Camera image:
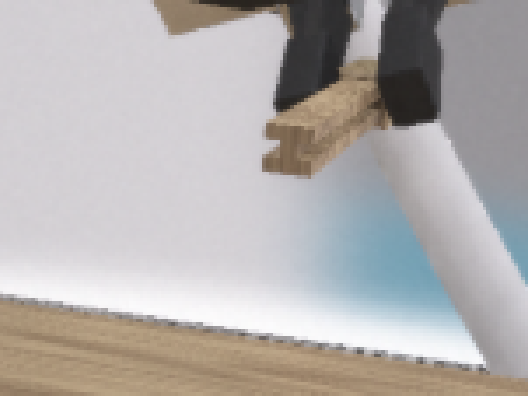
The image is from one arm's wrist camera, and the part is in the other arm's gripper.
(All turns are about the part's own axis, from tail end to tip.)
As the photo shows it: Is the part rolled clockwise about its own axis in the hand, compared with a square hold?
yes
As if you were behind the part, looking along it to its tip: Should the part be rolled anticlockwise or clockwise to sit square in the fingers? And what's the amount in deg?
clockwise, 19 degrees
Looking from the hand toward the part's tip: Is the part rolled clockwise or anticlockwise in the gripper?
anticlockwise
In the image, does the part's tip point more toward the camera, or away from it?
toward
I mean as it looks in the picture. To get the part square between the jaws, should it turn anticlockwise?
yes
